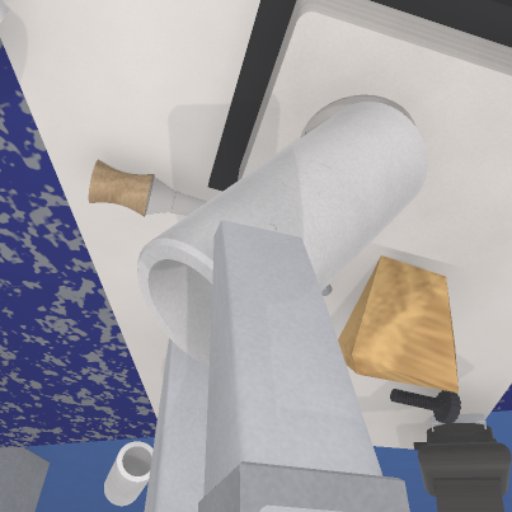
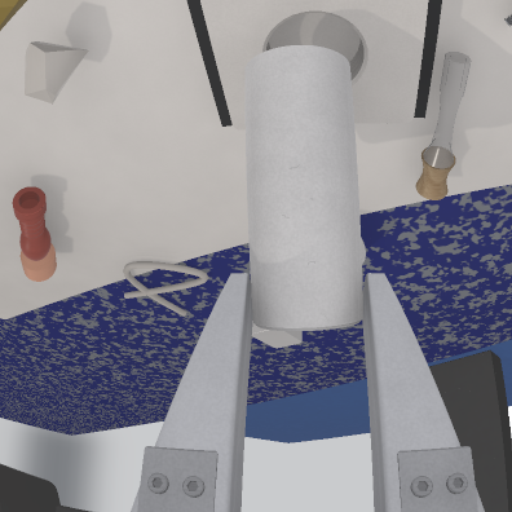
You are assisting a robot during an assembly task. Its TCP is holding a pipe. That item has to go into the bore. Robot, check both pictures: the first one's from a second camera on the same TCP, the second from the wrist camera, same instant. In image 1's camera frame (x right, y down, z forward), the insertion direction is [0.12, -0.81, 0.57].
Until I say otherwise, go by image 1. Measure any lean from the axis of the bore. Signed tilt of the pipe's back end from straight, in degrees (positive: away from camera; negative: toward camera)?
-16°
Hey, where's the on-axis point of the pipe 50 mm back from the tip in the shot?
(272, 243)
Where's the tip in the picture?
(371, 159)
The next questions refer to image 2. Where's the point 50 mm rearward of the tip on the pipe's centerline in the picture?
(304, 223)
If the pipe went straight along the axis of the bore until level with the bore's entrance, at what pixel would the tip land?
(298, 53)
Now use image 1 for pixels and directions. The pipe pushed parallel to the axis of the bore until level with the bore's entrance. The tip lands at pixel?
(370, 134)
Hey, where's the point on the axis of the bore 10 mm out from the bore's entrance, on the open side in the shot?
(357, 168)
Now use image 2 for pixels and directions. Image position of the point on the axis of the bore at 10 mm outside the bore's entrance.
(315, 71)
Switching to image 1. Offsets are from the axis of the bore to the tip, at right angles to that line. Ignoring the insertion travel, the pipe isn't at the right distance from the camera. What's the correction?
Move it farther from the camera.
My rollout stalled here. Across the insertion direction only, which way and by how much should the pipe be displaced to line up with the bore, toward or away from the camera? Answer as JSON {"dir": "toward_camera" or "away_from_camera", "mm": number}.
{"dir": "away_from_camera", "mm": 4}
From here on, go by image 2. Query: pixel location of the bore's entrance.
(315, 57)
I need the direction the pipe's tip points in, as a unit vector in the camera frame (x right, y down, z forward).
[-0.04, -0.99, -0.12]
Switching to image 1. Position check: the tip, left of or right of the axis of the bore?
Right
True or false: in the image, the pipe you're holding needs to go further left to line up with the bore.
True
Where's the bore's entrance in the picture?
(356, 147)
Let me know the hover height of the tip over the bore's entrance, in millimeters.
12 mm
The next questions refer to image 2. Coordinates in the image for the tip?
(297, 70)
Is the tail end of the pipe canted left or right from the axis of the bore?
Right
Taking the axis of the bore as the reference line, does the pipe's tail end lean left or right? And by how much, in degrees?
Right, 3°
